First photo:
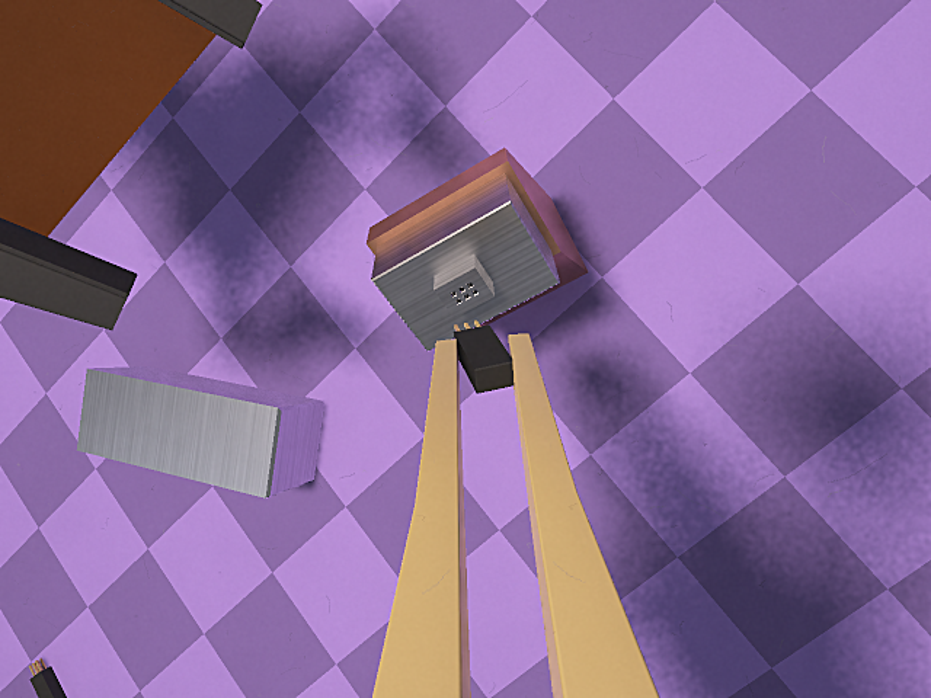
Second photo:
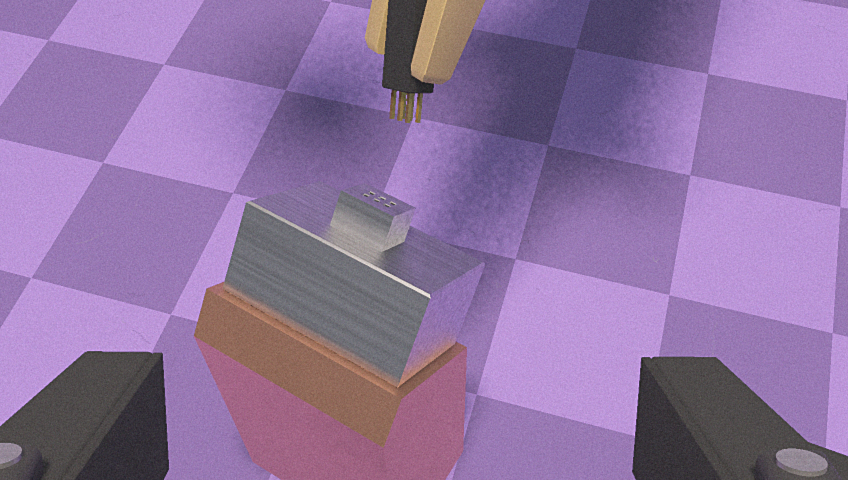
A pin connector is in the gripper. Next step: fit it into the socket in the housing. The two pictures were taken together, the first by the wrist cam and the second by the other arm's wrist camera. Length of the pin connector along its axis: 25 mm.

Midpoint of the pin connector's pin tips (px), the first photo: (466, 328)
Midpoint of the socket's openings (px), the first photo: (464, 293)
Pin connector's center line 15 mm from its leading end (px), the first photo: (482, 356)
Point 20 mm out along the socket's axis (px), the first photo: (466, 335)
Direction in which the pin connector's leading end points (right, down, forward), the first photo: [-0.24, -0.43, 0.87]
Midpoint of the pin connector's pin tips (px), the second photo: (404, 120)
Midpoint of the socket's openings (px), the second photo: (378, 199)
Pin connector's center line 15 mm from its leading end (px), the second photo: (411, 42)
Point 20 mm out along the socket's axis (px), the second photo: (409, 107)
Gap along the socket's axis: 17.2 mm
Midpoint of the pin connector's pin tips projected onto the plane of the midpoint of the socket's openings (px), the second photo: (378, 199)
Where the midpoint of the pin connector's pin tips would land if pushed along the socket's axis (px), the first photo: (464, 293)

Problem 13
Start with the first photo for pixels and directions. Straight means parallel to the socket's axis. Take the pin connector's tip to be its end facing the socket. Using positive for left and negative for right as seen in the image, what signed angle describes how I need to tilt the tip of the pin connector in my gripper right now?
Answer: -13.2°

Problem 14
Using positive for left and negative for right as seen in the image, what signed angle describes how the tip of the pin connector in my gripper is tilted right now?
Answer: 13.2°

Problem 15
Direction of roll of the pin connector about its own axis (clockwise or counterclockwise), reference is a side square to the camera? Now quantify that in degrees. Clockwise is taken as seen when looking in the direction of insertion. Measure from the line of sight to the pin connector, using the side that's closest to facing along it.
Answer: Clockwise, 22.1 degrees

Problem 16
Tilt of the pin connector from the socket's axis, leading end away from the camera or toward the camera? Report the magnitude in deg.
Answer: Away, 6.8 degrees

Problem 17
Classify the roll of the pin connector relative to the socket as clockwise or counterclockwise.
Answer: Clockwise

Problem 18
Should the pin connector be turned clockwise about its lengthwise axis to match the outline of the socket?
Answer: No
